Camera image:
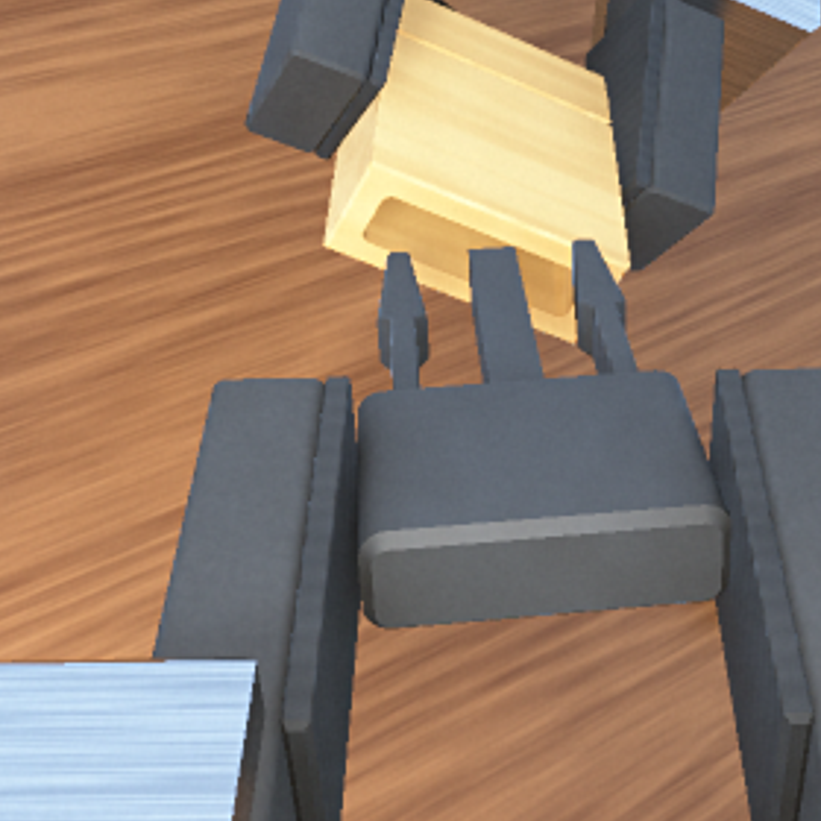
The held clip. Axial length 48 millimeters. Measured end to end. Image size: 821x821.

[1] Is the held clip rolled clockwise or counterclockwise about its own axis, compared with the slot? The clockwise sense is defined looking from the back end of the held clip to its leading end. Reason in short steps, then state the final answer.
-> Across its leading end, its midline runs from (388, 279) to (595, 264)
Matched to the slot, that would run from (397, 233) to (583, 308)
So it's rolled about 28° counterclockwise
Answer: counterclockwise
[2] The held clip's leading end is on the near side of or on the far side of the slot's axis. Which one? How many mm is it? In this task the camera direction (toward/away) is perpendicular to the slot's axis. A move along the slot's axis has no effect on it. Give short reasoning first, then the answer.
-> Leading end at (492, 271), slot at (477, 258)
Gap along the axis ≈ 3.5 mm
Pushed straight in, it lands at (491, 251)
Its miss has a component of 7.4 px to the near side
Scale that way ≈ 7.08 px/mm
Offset = 7.4 / 7.08 = 1.0 mm
Answer: 1.0 mm to the near side
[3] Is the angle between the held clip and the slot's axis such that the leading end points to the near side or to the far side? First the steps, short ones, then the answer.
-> If it were straight, the held clip would be seen about 40° from end-on
It's seen about 29° from end-on
Its back end leans 40 - 29 = 11° to the near side, so its leading end points to the far side
Answer: far side
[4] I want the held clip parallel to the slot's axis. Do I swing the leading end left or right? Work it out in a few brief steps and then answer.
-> Leading end at (492, 271)
30 mm back along its center line: (522, 434)
If it were straight, that would be at (493, 484)
The difference has a component of 28.7 px right
At about 11.13 px/mm, that's 28.7 / 11.13 = 2.6 mm
Its back end leans asin(2.6 / 30) = 5° that way, so its leading end points left
Answer: right
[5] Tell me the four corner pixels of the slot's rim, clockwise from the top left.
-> (385, 193), (593, 277), (564, 319), (359, 239)
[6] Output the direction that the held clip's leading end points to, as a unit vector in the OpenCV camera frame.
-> [-0.08, -0.35, 0.93]
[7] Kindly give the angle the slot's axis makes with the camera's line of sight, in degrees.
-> 39
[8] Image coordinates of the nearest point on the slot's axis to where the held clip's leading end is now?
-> (477, 279)
